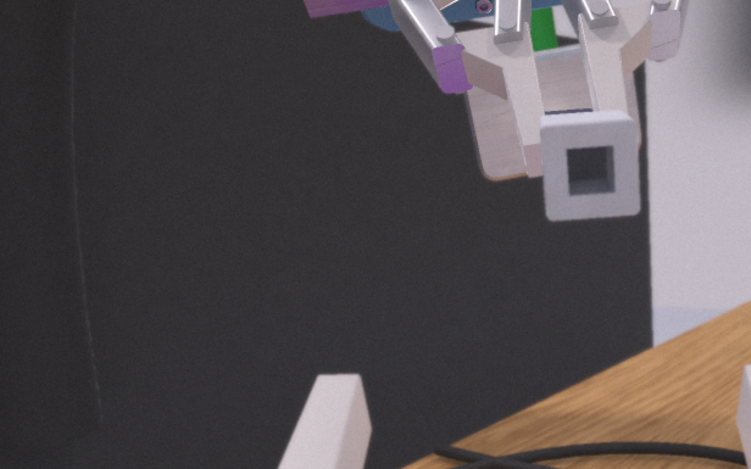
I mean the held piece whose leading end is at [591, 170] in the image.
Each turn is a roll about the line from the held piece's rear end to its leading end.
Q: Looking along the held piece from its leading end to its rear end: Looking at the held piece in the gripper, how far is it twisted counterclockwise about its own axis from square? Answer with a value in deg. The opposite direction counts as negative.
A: -5
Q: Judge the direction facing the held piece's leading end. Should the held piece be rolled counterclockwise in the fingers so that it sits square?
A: yes
